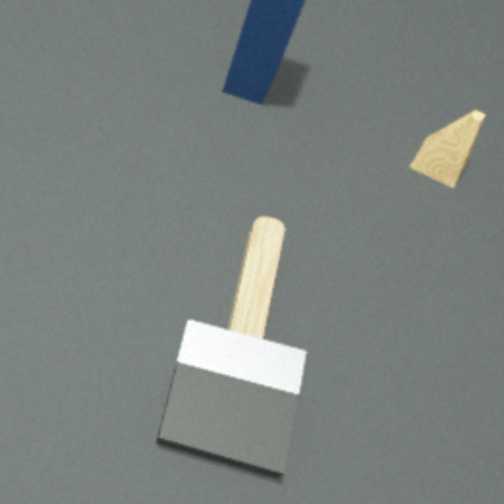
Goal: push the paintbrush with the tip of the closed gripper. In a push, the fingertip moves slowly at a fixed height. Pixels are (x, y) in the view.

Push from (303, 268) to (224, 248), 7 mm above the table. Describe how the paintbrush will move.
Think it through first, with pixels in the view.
In the view, it goes mostly left.
The center of mass is at (239, 358).
The push's line passes above the center of mass.
Pushing left, above the center of mass, turns it counterclockwise.
Answer: It slides, and turns counterclockwise by about 25° (seen from above).
